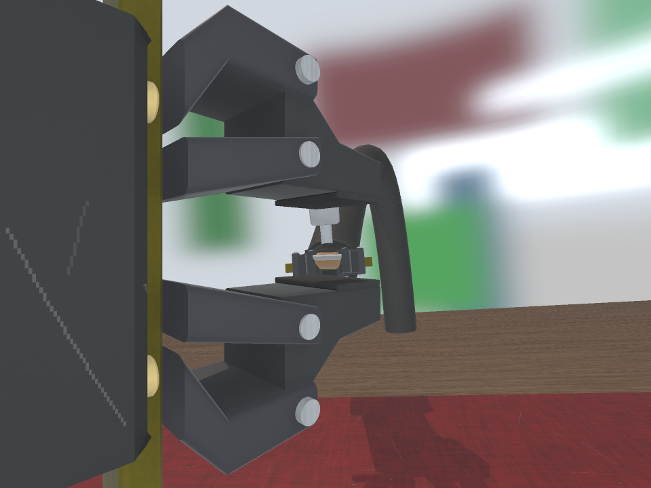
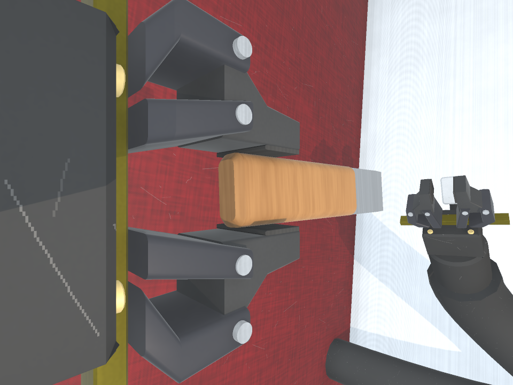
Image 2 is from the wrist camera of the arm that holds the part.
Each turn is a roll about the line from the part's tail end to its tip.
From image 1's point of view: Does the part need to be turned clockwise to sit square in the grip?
No
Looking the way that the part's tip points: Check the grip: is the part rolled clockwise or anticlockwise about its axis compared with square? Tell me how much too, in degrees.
3 degrees anticlockwise
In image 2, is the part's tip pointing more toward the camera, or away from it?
Away
